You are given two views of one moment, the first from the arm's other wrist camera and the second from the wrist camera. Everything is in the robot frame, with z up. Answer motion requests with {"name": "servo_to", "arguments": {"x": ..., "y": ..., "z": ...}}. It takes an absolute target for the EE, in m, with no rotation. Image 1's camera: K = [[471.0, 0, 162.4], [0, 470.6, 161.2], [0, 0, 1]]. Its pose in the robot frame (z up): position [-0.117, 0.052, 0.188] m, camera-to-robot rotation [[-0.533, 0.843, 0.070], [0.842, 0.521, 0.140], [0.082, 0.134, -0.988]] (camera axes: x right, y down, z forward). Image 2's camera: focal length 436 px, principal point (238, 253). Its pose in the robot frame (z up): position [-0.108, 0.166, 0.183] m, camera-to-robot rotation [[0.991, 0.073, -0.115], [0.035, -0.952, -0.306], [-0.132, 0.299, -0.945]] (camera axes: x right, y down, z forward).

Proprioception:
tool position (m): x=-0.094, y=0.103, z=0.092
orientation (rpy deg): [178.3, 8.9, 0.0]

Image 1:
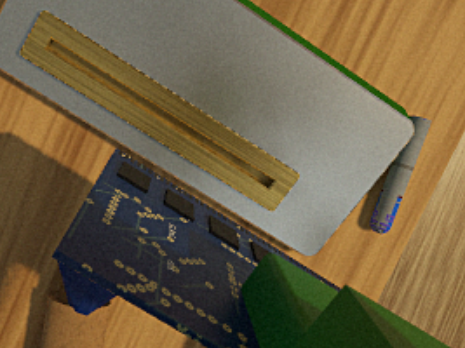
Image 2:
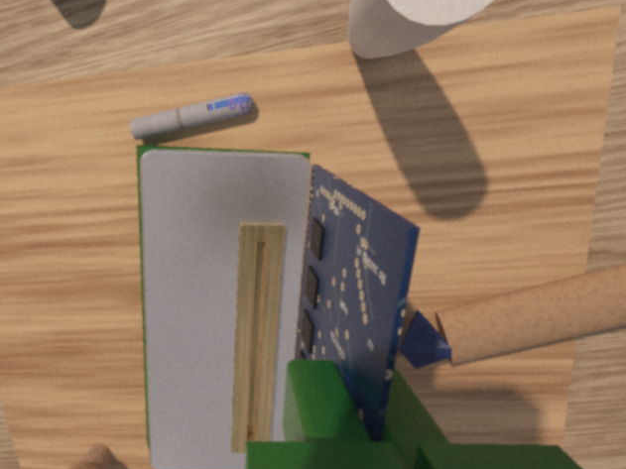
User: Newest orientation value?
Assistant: [178.3, 8.9, 0.0]
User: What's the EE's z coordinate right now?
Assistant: 0.092 m
